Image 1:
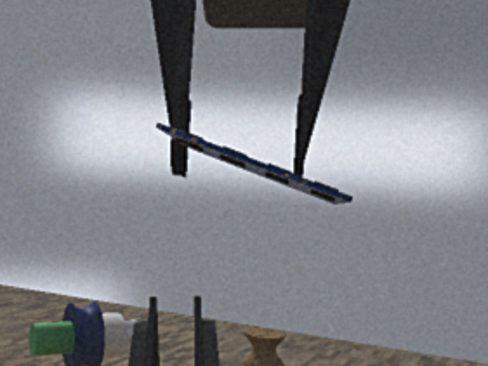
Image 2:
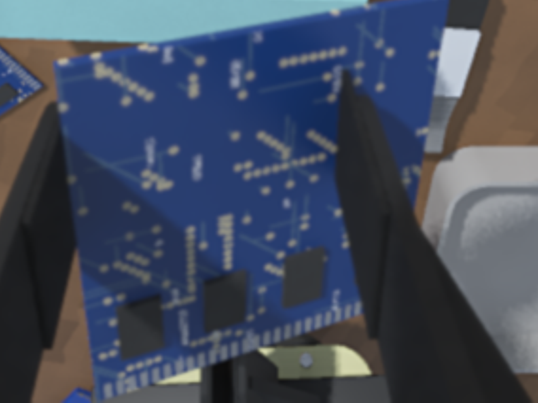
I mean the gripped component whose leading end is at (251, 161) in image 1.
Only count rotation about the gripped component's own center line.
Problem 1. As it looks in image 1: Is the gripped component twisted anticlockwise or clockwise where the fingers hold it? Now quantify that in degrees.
18° clockwise
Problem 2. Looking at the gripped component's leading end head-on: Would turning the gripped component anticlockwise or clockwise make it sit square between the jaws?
anticlockwise
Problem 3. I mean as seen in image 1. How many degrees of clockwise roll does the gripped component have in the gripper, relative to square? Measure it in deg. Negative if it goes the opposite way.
18
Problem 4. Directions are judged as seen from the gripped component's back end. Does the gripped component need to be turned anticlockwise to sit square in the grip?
no
